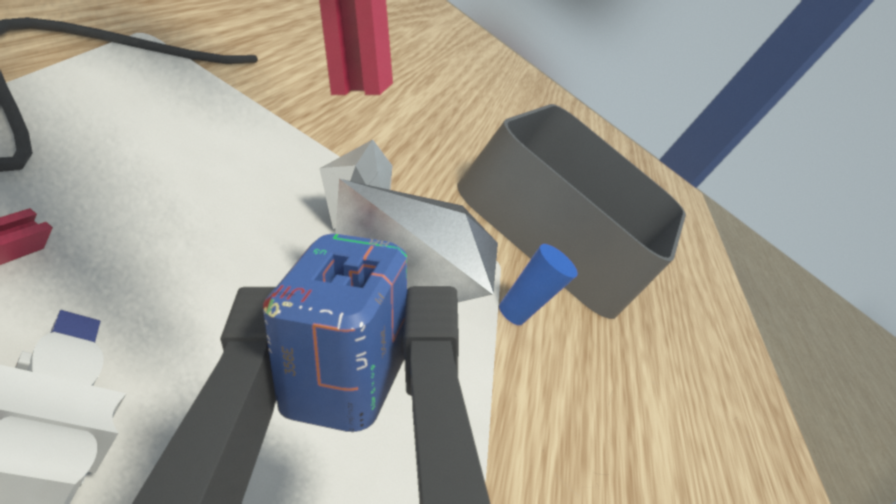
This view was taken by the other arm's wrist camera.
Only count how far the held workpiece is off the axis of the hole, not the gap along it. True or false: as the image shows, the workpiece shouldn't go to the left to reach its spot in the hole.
False
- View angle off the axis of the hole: 57°

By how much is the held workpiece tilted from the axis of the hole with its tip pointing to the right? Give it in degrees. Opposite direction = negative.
4

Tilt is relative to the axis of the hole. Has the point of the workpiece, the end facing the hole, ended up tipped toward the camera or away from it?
Toward the camera
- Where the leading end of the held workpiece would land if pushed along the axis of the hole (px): [368, 237]
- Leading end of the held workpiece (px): [362, 89]
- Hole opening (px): [346, 269]

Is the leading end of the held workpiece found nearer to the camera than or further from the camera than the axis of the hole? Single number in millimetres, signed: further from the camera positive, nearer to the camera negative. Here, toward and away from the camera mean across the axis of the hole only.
11.3
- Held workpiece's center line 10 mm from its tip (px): [356, 30]

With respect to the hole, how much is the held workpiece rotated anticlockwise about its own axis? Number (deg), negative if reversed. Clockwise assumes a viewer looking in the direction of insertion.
3

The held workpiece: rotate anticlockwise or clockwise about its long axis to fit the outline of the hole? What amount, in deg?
3° clockwise
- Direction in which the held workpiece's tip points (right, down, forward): [0.05, 0.90, 0.44]
